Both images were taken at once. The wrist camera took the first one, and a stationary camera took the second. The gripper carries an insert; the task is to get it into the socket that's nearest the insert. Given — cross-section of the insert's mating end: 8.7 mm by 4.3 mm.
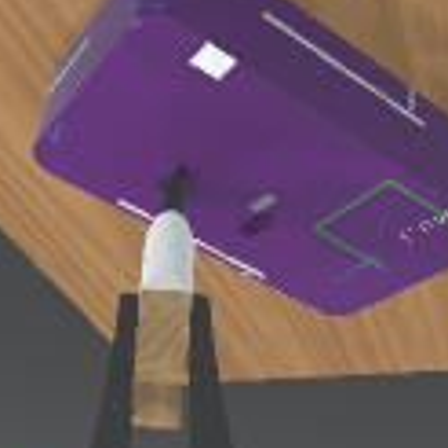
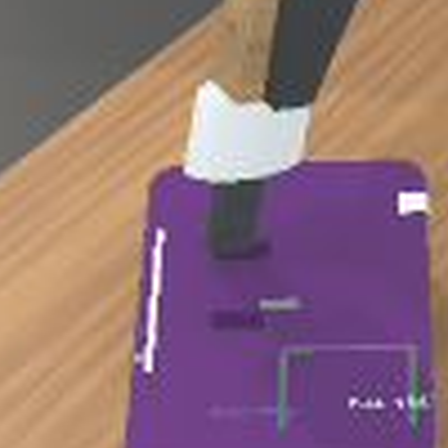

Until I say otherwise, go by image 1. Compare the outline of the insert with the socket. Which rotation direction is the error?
Counterclockwise
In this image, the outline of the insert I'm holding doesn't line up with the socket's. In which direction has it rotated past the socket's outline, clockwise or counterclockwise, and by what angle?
Counterclockwise, 33°.
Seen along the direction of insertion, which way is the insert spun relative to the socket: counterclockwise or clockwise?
It's spun counterclockwise.
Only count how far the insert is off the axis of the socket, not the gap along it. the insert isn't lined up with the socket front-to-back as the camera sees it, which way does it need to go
forward, toward the camera
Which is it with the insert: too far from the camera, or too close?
Too far from the camera, 2.5 mm.
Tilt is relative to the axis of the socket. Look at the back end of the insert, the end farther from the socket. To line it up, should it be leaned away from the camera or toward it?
Away
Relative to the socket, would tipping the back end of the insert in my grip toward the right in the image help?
No
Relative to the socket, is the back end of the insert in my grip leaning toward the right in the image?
Yes
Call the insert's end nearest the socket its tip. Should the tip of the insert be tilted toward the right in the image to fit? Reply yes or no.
yes
